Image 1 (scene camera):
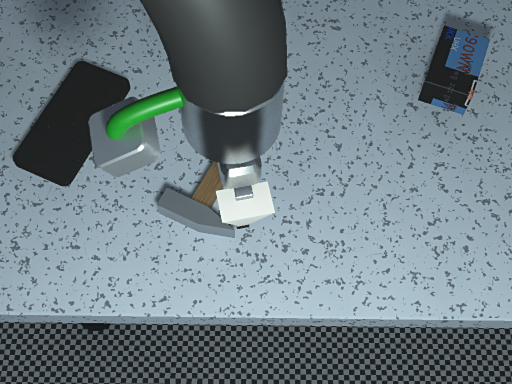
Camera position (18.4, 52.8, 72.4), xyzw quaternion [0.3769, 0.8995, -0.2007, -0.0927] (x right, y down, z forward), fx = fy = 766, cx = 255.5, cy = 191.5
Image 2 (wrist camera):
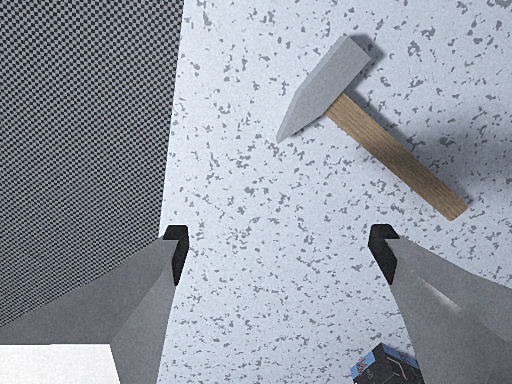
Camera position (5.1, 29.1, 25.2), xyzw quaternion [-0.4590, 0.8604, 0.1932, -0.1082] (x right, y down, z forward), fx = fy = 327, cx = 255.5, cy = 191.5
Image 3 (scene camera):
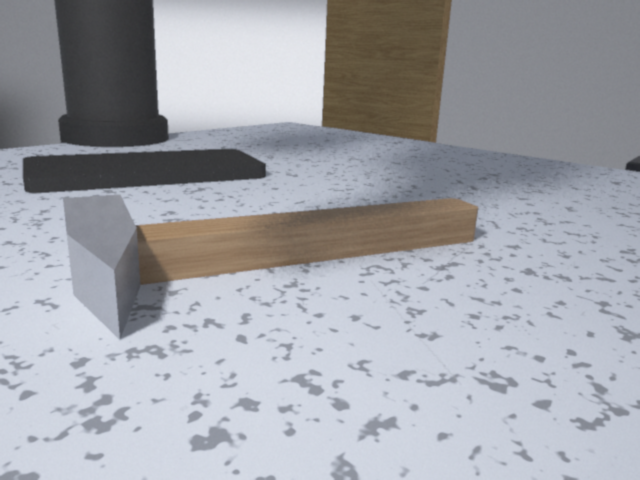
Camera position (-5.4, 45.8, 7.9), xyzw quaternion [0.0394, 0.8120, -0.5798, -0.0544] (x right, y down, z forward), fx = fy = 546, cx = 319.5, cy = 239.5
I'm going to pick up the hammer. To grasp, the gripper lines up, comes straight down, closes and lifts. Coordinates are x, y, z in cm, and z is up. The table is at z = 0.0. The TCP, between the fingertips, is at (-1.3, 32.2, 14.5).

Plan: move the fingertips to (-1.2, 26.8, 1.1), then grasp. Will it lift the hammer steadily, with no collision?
Yes.
